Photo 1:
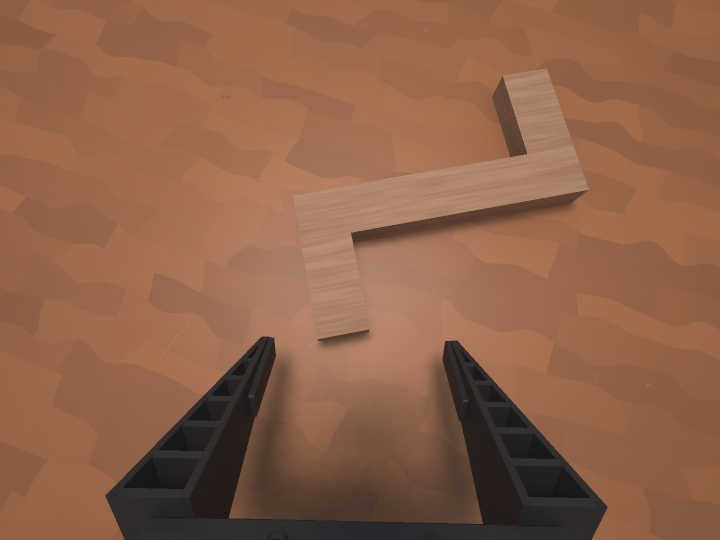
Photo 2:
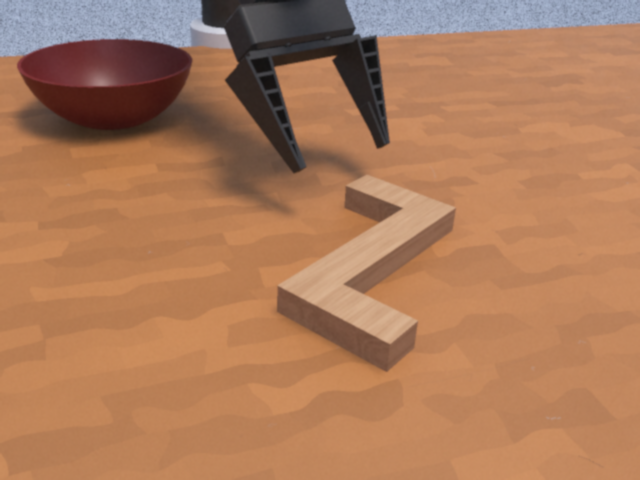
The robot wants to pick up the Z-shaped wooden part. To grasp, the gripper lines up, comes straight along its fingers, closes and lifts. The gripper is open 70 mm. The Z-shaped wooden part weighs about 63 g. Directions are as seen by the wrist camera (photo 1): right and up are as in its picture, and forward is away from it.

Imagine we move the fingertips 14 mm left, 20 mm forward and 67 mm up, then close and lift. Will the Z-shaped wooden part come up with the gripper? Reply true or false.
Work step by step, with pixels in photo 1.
Open fingertips: (255, 194) and (404, 197)
Their height above the table: 30 mm
Way in: clear.
Between the pads: nothing. They close 12 mm short of it.
Answer: false
